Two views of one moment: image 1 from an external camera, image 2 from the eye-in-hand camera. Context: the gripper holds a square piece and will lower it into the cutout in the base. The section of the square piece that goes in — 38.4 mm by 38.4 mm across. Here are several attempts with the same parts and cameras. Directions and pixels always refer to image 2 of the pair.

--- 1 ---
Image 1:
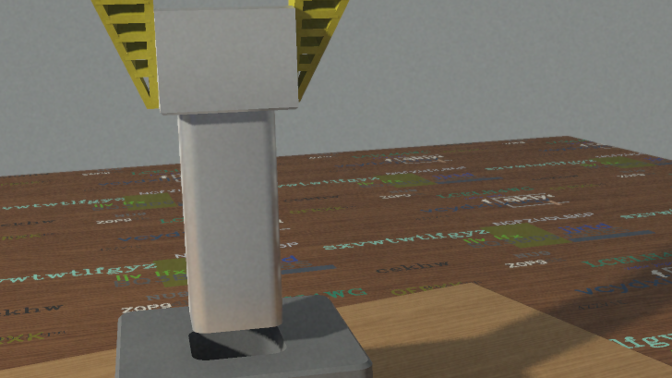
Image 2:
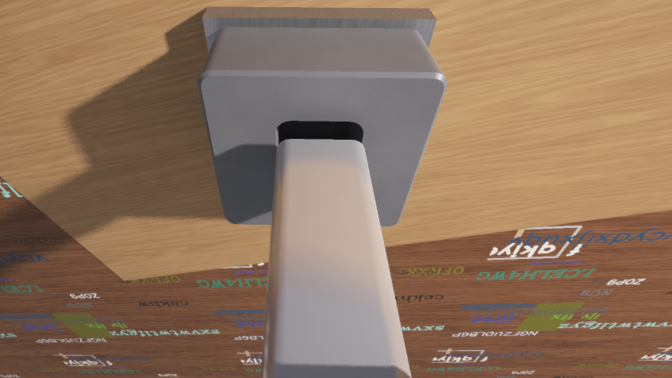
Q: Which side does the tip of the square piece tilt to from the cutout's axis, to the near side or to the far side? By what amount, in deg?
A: 0°
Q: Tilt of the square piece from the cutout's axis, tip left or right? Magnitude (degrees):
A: 0°
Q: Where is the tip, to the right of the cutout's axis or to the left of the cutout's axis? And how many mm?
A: 0 mm
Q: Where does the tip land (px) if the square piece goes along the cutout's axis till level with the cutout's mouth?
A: [317, 154]
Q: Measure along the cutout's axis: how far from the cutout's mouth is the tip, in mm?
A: 11 mm

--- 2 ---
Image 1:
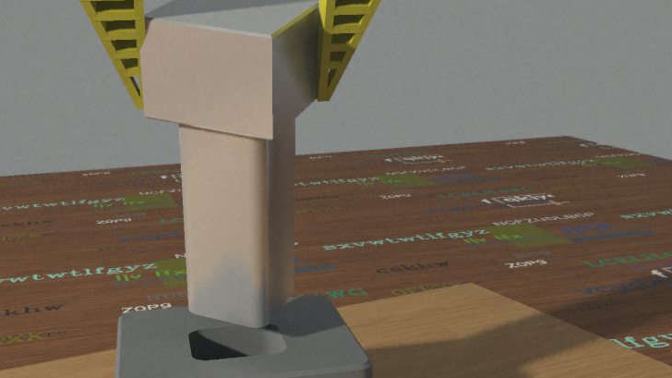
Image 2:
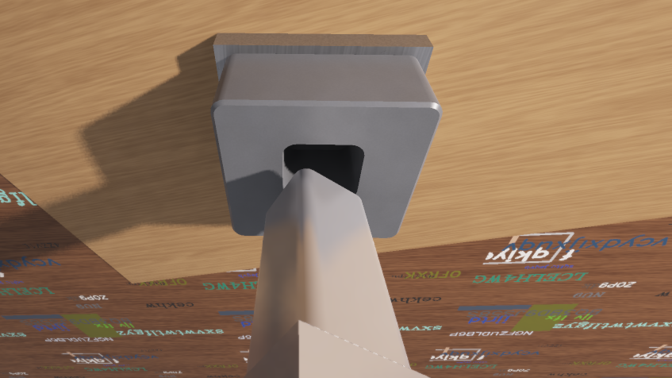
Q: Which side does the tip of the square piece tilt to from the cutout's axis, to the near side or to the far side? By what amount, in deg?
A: far side, 16°
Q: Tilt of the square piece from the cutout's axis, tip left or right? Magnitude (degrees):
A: left, 2°
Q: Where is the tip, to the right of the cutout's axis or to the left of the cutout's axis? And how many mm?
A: left, 5 mm
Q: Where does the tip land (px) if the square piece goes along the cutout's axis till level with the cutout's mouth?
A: [312, 186]
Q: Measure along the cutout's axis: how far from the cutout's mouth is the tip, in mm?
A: 16 mm

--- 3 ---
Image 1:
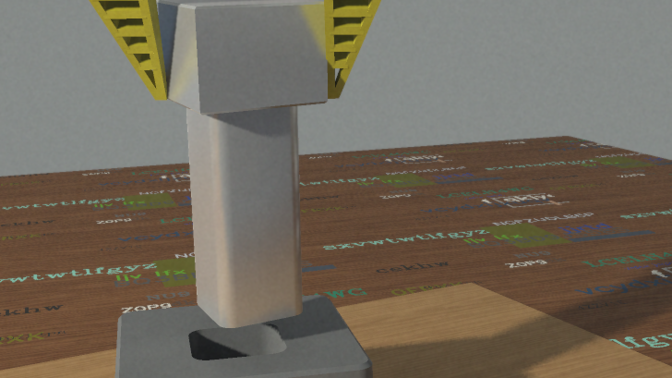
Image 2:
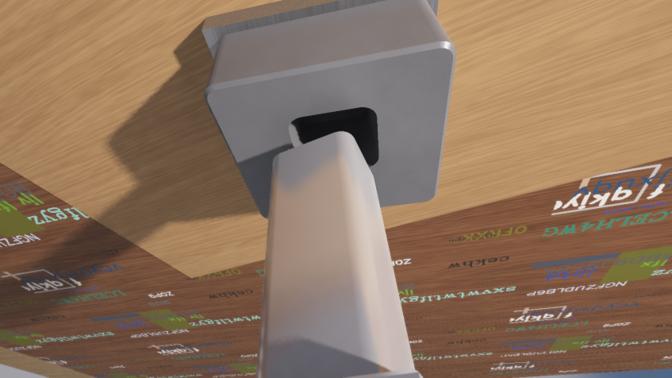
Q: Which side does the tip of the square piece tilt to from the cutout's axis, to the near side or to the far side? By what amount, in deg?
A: far side, 4°
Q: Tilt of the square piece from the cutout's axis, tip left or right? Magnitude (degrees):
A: 0°
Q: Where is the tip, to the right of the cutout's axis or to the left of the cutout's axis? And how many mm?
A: left, 6 mm
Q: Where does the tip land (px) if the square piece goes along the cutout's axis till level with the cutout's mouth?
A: [322, 149]
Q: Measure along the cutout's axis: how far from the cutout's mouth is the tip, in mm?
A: 14 mm

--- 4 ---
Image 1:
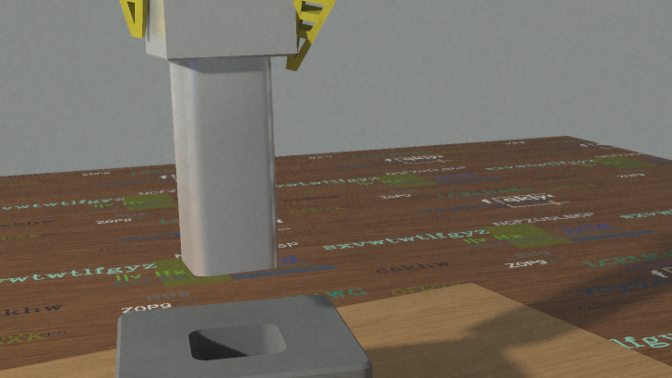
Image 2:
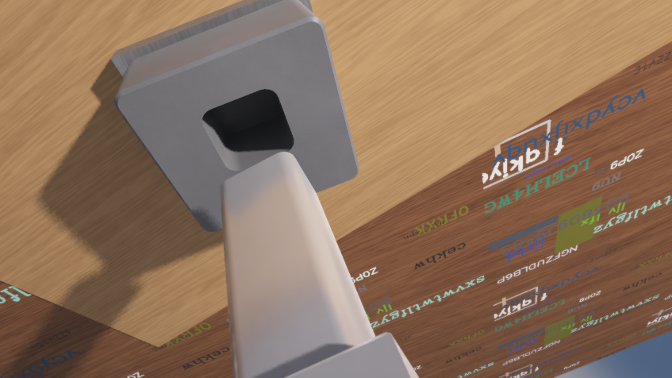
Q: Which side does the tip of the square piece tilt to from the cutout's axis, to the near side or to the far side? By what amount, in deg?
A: 0°
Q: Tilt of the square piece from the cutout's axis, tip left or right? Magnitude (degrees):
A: 0°
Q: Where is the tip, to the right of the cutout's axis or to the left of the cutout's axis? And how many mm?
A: right, 3 mm
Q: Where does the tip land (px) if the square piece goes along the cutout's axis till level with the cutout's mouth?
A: [261, 157]
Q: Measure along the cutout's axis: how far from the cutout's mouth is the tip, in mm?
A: 31 mm

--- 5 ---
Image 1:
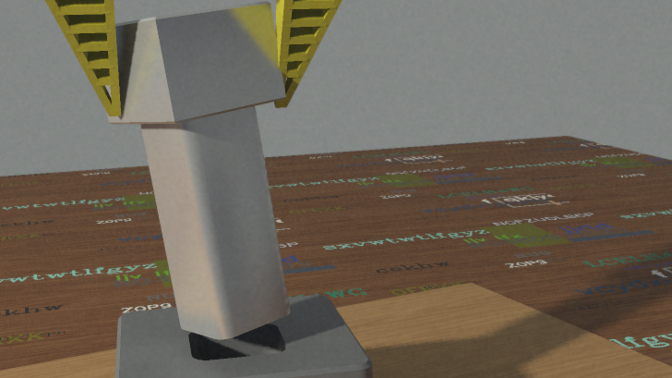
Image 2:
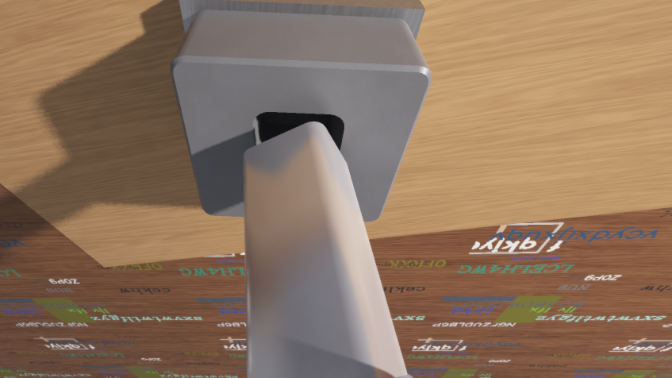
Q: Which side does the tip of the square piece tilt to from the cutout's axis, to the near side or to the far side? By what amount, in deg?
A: near side, 2°
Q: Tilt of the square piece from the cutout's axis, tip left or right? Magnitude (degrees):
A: left, 7°
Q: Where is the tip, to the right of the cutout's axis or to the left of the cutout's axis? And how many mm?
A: 0 mm
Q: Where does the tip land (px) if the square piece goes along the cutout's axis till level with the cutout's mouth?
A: [297, 147]
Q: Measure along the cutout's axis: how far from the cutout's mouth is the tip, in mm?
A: 10 mm

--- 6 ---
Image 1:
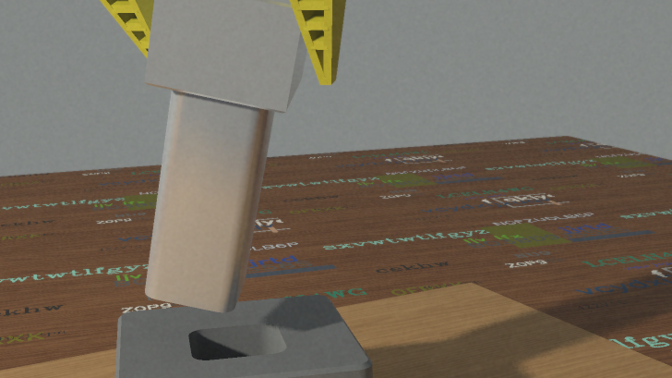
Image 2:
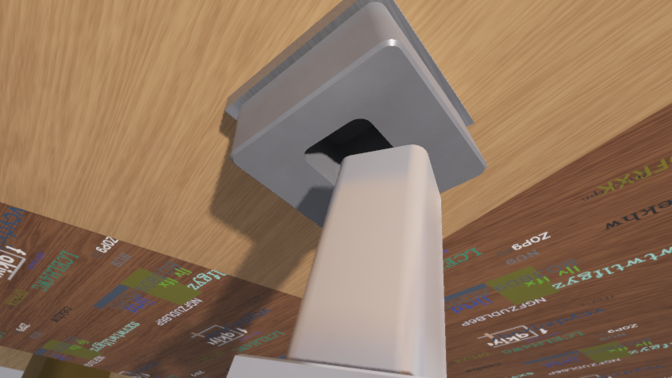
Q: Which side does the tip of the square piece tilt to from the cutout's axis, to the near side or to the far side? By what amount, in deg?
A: far side, 7°
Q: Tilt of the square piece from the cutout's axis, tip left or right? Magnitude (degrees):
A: right, 14°
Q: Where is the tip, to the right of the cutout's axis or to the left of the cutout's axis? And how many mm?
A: right, 16 mm
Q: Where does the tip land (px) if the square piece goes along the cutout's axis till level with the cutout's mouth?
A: [380, 146]
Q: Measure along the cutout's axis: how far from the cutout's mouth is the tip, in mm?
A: 26 mm
